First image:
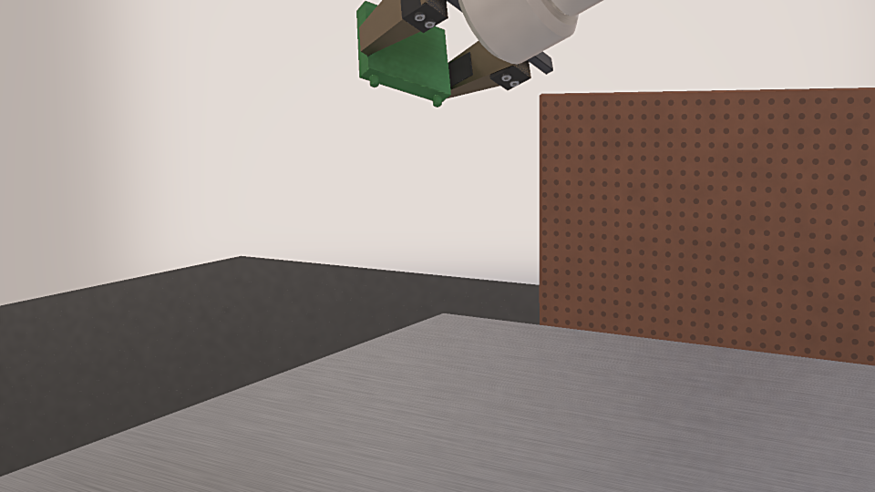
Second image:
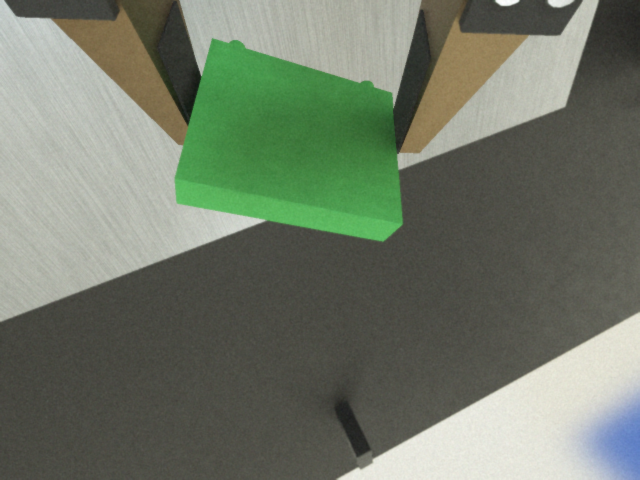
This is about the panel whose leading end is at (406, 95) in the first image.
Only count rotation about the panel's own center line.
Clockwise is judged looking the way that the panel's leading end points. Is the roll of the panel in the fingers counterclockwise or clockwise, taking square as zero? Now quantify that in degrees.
Clockwise, 17 degrees
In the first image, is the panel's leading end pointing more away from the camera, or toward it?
Toward
